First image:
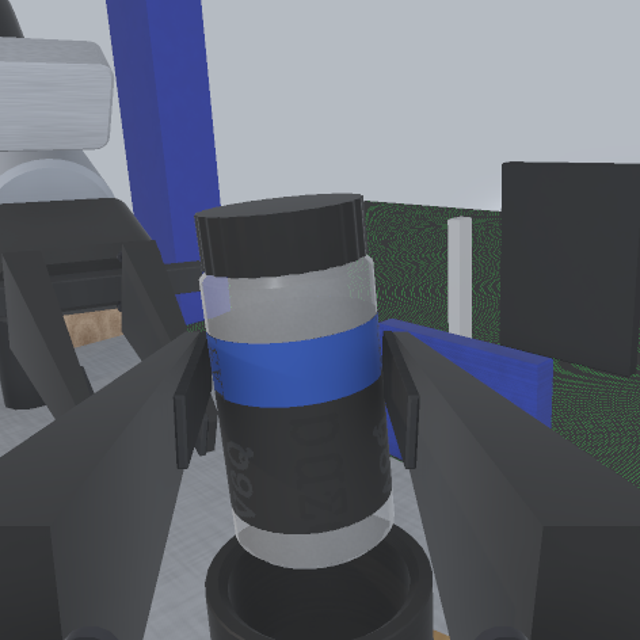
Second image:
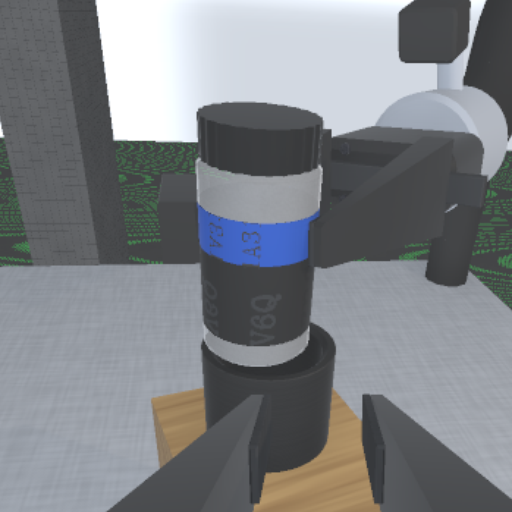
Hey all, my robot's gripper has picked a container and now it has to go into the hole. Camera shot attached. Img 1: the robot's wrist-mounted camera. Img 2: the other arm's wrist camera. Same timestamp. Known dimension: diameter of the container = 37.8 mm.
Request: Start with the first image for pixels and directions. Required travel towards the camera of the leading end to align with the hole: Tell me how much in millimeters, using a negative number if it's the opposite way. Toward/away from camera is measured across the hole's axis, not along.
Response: +8.8
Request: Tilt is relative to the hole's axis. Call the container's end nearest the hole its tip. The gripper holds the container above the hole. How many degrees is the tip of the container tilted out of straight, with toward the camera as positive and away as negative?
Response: +2°
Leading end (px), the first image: (315, 525)
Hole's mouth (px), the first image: (317, 569)
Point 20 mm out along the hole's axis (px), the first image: (312, 491)
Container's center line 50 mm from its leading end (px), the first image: (292, 323)
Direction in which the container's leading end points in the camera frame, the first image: [0.11, 0.97, 0.23]
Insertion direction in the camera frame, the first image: [0.07, 0.96, 0.27]
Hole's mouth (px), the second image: (269, 343)
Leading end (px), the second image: (256, 339)
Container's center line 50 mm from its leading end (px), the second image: (259, 205)
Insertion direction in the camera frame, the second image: [-0.06, 0.84, 0.54]
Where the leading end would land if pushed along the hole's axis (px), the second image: (256, 353)
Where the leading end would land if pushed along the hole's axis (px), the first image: (316, 546)
